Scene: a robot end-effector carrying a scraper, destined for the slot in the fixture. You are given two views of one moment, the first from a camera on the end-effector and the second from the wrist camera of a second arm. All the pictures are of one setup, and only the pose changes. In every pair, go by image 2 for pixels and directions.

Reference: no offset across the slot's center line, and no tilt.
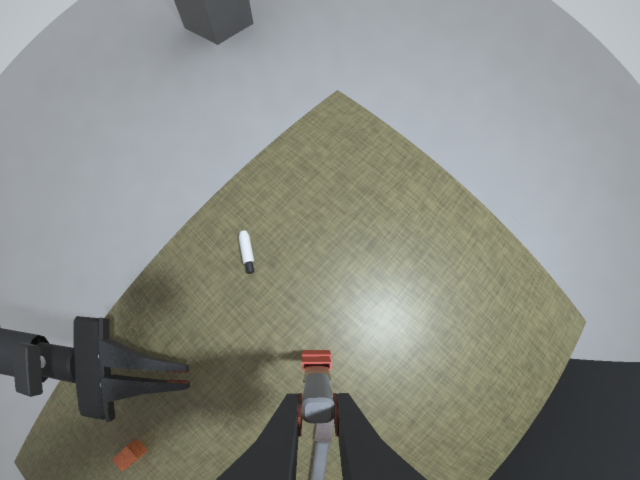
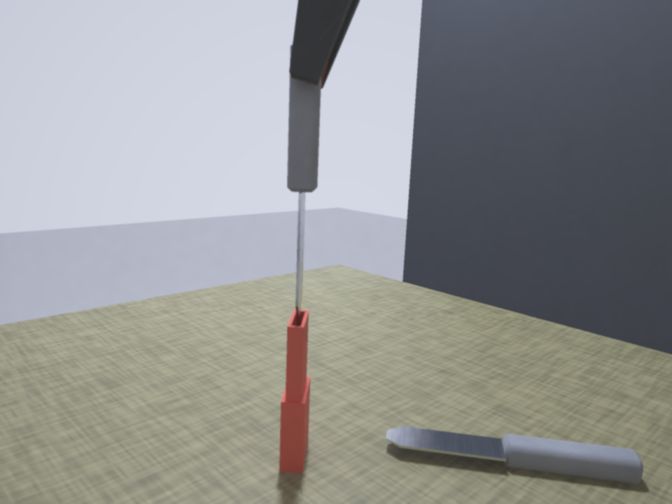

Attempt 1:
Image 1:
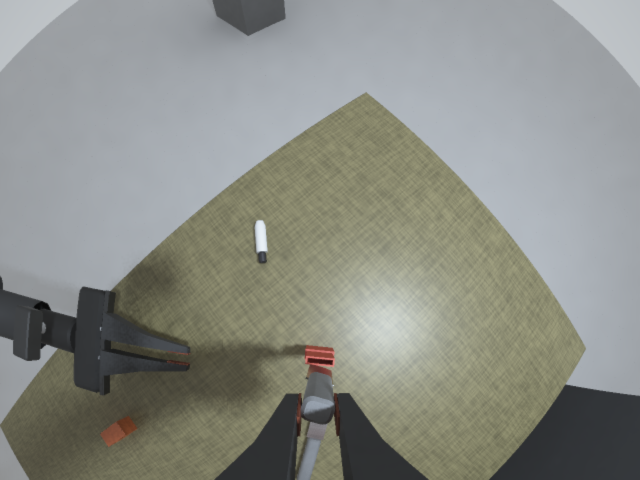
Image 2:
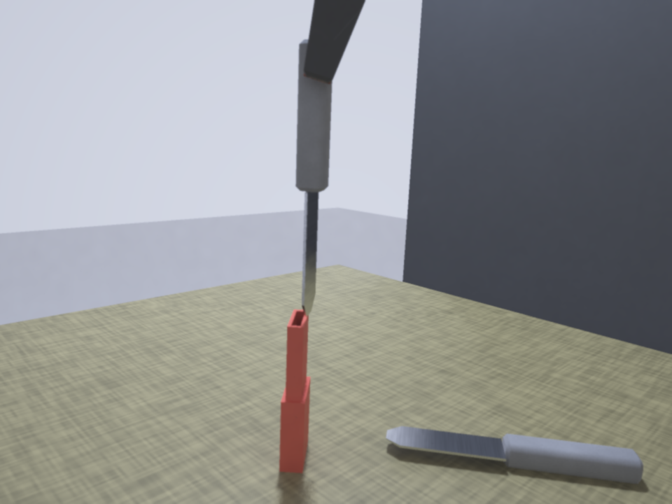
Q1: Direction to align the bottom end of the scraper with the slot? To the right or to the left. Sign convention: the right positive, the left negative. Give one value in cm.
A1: -0.5

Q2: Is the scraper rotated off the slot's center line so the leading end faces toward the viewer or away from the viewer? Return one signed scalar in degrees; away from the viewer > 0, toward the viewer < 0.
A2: 2

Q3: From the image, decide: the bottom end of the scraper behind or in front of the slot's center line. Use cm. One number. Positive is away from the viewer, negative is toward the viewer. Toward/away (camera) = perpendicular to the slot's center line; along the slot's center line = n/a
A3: 0.0

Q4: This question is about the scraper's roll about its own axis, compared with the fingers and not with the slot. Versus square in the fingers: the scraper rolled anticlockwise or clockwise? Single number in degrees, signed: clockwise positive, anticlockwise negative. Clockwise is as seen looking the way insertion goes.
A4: 17
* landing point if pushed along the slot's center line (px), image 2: (308, 317)
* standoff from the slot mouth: 0.2 cm
